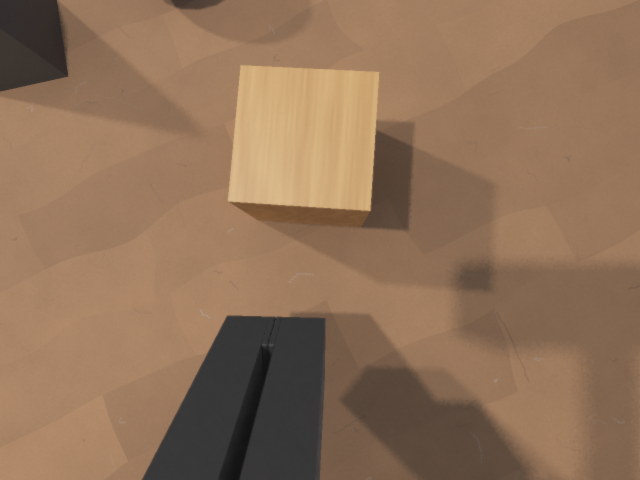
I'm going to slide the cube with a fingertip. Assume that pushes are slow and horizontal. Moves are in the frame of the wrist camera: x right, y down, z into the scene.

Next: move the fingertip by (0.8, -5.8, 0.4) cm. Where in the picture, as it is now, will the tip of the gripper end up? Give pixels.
(304, 158)

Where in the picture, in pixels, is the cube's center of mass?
(309, 157)

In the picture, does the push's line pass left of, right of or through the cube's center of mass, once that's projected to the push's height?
Through it

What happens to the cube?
It slides along with almost no turn.

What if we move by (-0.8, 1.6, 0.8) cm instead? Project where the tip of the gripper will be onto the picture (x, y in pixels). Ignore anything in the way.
(256, 385)

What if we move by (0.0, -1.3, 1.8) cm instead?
(283, 292)
